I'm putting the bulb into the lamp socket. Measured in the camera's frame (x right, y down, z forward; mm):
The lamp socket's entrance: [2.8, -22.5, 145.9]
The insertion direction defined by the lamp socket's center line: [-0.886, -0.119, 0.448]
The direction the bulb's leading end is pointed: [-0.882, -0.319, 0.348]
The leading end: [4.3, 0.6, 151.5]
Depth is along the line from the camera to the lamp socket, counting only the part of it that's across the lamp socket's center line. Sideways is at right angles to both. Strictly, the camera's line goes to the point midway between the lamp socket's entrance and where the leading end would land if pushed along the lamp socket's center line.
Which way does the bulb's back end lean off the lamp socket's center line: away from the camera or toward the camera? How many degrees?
4.9° away
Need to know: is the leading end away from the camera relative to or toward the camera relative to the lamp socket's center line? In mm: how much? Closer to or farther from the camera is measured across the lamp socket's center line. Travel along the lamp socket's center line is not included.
5.2 mm away
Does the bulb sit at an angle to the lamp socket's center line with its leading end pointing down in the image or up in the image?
Up
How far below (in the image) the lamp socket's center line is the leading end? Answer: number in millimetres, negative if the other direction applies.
+23.2
